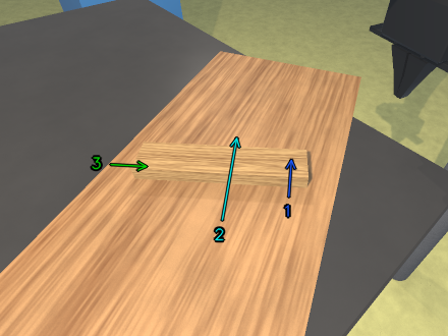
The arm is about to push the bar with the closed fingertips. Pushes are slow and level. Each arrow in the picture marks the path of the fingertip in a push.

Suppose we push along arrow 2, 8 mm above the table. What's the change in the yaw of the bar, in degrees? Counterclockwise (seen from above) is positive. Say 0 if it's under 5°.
39
